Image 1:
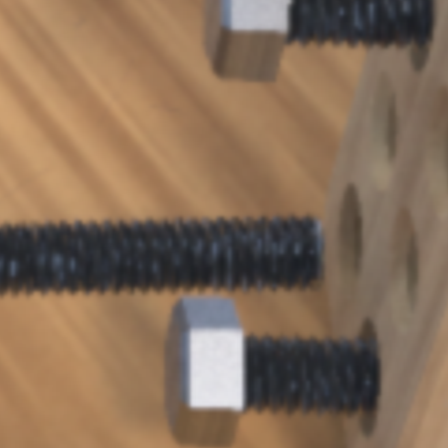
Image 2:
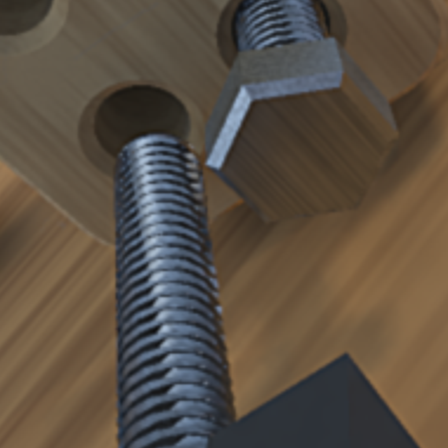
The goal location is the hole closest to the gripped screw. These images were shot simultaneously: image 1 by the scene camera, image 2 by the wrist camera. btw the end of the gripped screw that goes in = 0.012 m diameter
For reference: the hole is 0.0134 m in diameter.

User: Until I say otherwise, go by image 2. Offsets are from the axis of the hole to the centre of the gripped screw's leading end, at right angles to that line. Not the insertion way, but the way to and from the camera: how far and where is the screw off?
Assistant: 2.6 mm too far from the camera
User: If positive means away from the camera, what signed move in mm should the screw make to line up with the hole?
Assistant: -2.6 mm
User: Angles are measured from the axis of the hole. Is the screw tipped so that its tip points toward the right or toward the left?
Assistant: Its tip points toward the left.
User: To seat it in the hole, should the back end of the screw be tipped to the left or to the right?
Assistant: left
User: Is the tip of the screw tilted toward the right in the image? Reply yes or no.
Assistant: no
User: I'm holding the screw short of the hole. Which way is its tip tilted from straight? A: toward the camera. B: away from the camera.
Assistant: B
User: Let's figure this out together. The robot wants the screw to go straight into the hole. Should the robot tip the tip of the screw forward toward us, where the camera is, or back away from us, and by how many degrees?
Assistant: Forward toward us, 2 degrees.
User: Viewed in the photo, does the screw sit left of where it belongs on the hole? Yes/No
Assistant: No
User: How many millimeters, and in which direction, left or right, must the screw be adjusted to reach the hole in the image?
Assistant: 2.3 mm, left
